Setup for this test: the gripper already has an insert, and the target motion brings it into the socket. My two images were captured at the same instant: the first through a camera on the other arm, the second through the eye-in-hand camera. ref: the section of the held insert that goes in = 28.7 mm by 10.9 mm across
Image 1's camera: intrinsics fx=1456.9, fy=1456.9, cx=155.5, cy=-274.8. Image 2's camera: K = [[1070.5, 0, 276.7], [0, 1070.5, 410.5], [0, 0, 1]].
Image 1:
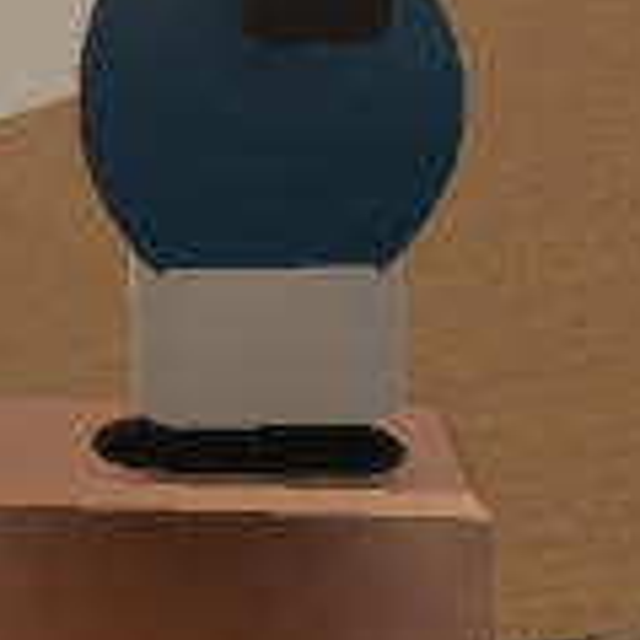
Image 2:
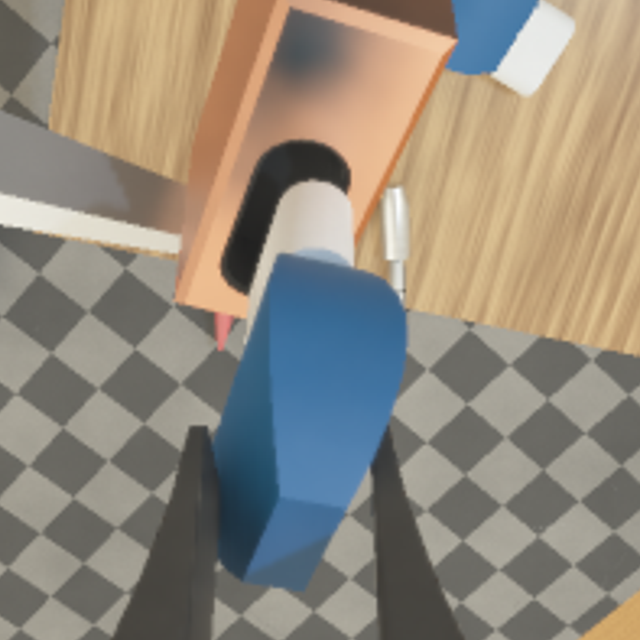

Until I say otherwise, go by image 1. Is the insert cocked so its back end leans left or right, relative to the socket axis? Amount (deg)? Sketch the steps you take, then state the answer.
Tip at (268, 405)
30 mm back along its center line: (263, 114)
If it were straight, that would be at (270, 113)
The difference has a component of 7.3 px left
At about 9.43 px/mm, that's 7.3 / 9.43 = 0.8 mm
Its back end leans asin(0.8 / 30) = 2° that way, so its tip points right
Final answer: Left, 2°
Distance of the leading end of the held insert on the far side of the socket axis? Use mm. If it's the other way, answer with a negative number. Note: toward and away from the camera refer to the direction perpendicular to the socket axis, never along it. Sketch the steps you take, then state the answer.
Image 1: tip at (268, 405), socket at (248, 444)
Image 2: tip at (298, 253), socket at (282, 225)
Let g be the gap along the axis, d the offset away from image 1's camera, and s the offset to the right in image 1
s ≈ 2.0 mm
In image 1 it looks 3.7 mm out along the axis: 0.93 g + 0.36 d = 3.7
In image 2 it looks 2.5 mm across the axis (right is positive): 0.94 d - 0.33 s = 2.5
Solving: g = 2.7 mm, d = 3.4 mm
Final answer: +3.4
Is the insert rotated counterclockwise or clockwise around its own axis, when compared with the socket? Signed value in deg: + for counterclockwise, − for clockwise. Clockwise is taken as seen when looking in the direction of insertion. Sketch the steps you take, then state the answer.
Across its tip, its midline runs from (140, 408) to (396, 403)
Matched to the socket, that would run from (140, 406) to (397, 405)
So it's rolled about 3° counterclockwise
Final answer: +3
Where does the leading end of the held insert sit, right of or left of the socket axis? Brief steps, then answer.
Tip at (268, 405), socket at (248, 444)
Gap along the axis ≈ 2.7 mm
Pushed straight in, it lands at (268, 432)
Its miss has a component of 19.9 px right
Scale that way ≈ 9.7 px/mm
Offset = 19.9 / 9.7 = 2.1 mm
Final answer: Right
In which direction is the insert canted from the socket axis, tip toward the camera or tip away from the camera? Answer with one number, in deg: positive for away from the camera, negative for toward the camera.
+1
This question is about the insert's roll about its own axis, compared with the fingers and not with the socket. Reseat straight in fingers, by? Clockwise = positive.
-19°
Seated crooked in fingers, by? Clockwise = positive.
+19°
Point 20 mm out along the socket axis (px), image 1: (250, 243)
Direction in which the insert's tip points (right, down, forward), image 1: [0.01, 1.00, -0.08]
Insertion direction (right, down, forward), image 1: [-0.02, 1.00, -0.09]
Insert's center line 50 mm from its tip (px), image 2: (292, 523)
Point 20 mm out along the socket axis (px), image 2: (280, 319)
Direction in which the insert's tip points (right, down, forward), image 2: [0.03, -0.75, 0.66]
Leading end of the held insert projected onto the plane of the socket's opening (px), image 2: (298, 241)
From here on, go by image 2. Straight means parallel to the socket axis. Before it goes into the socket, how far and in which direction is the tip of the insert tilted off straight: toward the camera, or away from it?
2° away from the camera
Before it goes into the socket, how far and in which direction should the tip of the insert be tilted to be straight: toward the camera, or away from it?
2° toward the camera
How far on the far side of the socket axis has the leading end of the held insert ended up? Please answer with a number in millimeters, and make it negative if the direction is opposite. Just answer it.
+3.1
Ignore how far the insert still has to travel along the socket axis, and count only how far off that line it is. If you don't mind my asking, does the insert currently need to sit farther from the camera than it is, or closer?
closer
